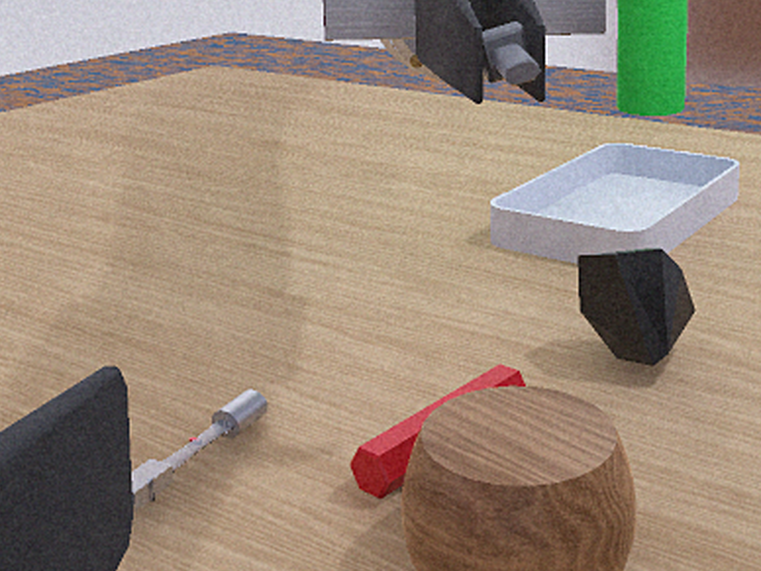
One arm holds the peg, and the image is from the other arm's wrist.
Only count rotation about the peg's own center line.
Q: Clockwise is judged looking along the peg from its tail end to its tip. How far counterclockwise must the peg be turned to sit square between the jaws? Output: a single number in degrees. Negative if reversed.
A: +16
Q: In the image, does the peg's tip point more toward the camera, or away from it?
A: Toward
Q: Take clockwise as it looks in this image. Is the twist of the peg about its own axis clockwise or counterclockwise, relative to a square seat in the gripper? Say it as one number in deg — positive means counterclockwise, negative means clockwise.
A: +16
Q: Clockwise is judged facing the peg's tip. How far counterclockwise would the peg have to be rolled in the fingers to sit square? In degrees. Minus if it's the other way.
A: -16
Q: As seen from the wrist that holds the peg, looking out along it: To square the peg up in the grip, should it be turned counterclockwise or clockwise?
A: Counterclockwise
